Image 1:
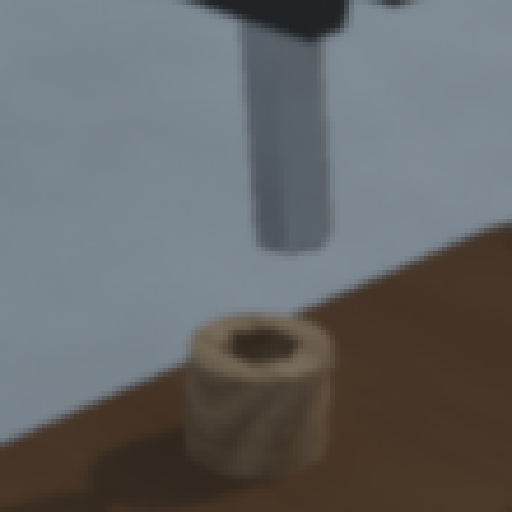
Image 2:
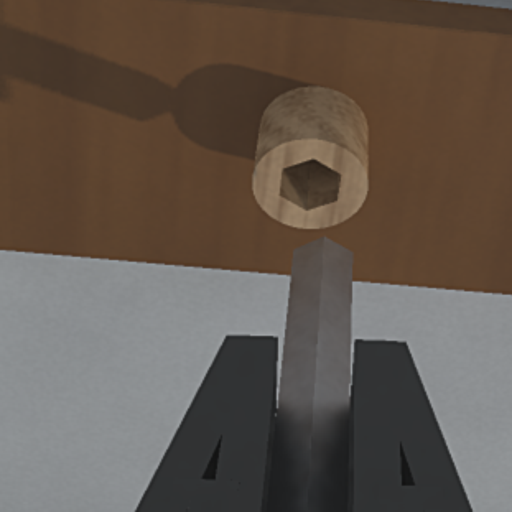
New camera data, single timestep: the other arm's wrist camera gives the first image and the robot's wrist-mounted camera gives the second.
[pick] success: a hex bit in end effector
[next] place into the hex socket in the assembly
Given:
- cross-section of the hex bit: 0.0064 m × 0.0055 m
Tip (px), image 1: (295, 241)
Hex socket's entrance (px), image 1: (260, 345)
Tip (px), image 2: (322, 262)
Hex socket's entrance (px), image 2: (310, 185)
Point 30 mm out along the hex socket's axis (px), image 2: (291, 452)
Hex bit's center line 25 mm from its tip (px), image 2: (309, 479)
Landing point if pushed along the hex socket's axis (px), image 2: (325, 198)
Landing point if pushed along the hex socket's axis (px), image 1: (289, 345)
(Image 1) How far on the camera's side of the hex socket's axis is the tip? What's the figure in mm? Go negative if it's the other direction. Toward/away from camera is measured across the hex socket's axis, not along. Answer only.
0
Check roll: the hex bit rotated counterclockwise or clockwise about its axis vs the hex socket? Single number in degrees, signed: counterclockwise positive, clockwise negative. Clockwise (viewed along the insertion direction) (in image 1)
4
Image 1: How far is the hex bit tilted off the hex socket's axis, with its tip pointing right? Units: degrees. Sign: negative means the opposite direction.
6
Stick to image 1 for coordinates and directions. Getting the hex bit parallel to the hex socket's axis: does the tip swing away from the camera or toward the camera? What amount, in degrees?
Away, 5°
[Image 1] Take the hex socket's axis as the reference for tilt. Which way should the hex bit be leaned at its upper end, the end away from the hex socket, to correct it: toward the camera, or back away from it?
Toward the camera
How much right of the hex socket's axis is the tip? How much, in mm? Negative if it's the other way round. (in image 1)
2
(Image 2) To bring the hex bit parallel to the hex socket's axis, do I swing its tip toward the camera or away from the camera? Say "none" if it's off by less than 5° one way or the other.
Toward
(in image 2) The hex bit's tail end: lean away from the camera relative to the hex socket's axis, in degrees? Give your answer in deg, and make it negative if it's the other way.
-8
